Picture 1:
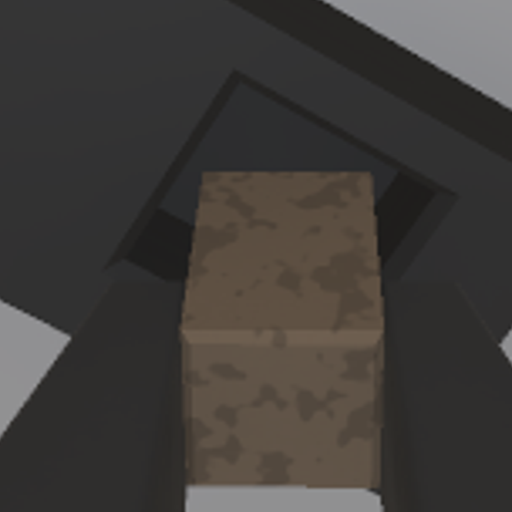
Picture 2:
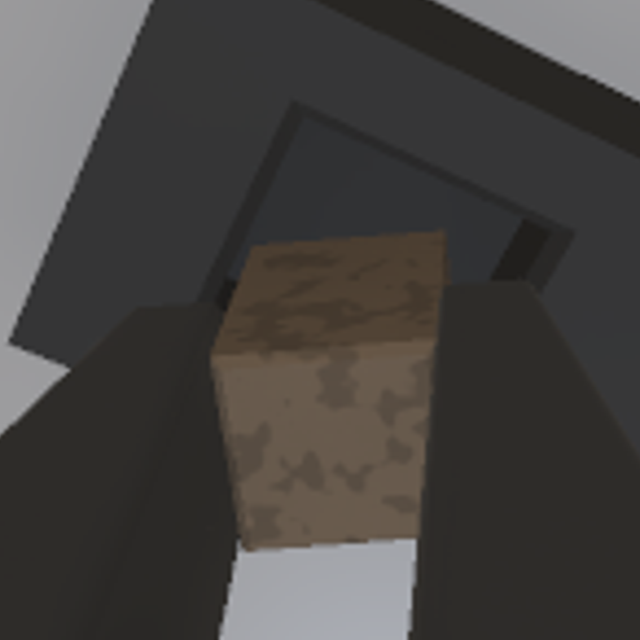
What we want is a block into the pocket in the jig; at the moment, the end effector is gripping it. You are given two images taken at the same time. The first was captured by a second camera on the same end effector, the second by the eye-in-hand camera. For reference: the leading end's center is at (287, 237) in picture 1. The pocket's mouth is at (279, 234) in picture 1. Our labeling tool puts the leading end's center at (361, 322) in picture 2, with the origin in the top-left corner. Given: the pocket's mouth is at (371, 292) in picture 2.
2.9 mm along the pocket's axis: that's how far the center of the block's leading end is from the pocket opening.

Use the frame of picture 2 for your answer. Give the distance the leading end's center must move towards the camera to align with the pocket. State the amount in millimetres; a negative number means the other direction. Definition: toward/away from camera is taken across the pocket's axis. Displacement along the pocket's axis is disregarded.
1.6
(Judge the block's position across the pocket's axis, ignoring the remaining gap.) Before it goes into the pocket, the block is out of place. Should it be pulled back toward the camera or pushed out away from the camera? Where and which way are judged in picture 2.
Pulled back
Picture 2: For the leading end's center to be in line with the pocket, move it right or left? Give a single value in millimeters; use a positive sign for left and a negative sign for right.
-0.5
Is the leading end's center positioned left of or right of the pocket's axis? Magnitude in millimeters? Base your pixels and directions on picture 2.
left, 0.5 mm
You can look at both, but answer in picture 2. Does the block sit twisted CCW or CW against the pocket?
It sits twisted 31.6° CCW.
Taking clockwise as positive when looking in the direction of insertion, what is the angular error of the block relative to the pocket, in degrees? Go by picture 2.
-31.6°
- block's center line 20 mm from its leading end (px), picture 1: (283, 380)
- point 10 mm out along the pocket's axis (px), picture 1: (277, 290)
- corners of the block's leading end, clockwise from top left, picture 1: (211, 173), (362, 174), (360, 298), (215, 297)
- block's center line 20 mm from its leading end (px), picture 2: (341, 427)
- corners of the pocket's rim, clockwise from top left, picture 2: (302, 123), (552, 239), (433, 444), (195, 344)
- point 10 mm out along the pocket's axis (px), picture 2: (363, 346)
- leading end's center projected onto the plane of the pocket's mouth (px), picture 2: (363, 307)
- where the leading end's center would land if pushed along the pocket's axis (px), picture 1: (287, 222)
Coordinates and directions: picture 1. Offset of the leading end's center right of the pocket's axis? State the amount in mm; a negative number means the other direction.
0.9
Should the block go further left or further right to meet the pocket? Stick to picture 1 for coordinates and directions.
left
